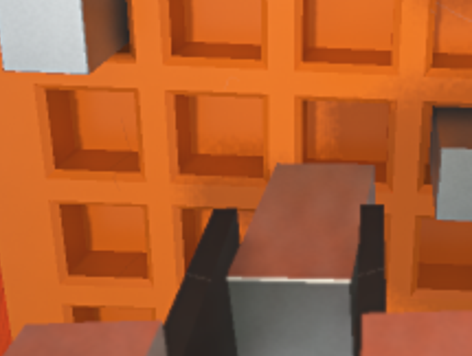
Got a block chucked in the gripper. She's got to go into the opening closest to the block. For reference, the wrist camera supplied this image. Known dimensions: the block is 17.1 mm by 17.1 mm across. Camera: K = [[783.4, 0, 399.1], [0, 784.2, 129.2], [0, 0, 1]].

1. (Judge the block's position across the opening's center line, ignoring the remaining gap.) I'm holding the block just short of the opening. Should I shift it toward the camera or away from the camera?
I should shift it away from the camera.

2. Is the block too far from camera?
No

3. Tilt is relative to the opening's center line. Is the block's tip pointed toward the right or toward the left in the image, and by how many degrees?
Toward the right, 3°

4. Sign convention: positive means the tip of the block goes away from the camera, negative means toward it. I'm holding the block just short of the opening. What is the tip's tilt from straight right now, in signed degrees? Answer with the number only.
-4

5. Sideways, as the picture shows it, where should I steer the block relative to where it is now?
Further right

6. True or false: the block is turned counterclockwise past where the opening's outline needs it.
True

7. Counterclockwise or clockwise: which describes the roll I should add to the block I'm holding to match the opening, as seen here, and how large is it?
Clockwise, 4°.
